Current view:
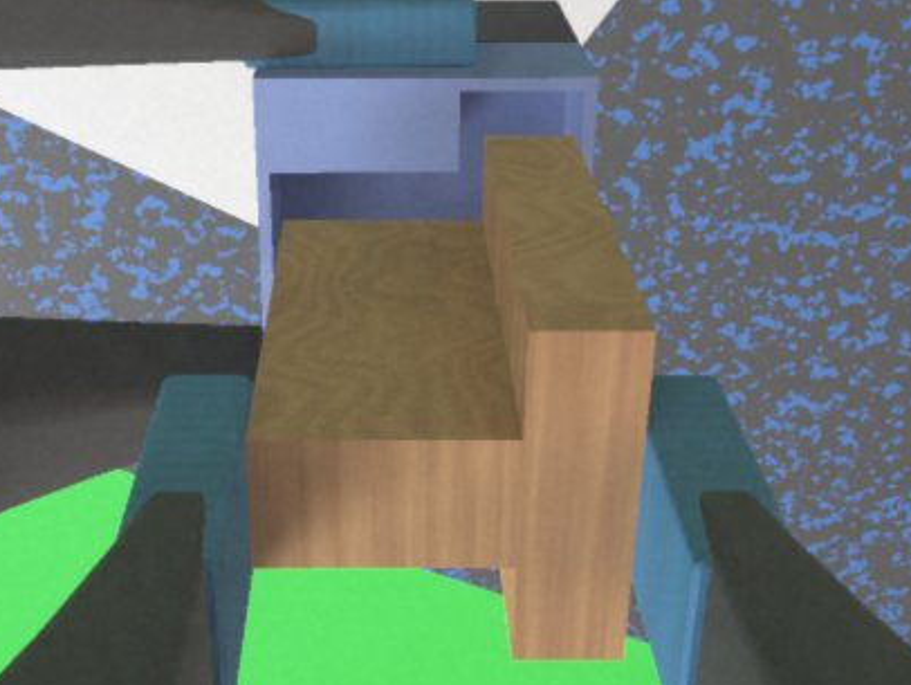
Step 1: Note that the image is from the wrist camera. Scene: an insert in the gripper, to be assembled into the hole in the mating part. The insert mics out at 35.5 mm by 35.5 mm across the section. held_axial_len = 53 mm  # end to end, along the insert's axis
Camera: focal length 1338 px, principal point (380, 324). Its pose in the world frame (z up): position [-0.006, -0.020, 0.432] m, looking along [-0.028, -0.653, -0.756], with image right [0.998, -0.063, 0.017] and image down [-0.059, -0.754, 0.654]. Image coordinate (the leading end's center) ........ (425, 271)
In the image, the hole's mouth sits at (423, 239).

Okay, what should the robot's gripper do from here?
It's lined up and straight, so slide it straight in.
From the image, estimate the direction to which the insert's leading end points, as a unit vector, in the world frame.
[0.00, -0.26, -0.97]
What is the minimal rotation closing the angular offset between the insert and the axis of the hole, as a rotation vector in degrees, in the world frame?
[0, 0, 0]
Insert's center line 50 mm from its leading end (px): (442, 489)
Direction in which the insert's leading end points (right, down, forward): [0.00, -0.44, 0.90]
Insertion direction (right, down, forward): [0.00, -0.44, 0.90]
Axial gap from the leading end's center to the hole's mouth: 10.6 mm
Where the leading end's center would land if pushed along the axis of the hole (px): (423, 239)
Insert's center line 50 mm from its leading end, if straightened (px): (442, 489)
